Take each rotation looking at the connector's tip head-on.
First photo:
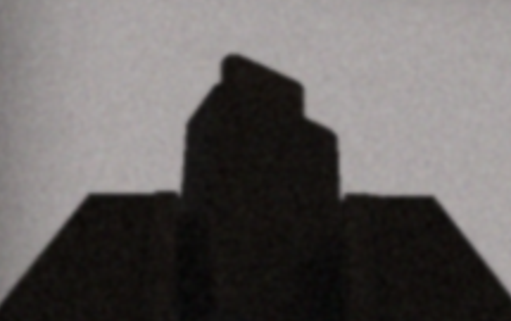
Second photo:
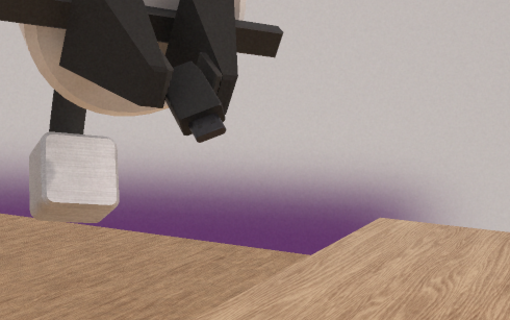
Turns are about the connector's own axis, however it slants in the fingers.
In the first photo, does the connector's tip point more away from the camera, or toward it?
away
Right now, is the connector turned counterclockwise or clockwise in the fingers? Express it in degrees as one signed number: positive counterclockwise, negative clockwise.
+30.1
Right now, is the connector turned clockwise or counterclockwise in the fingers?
counterclockwise
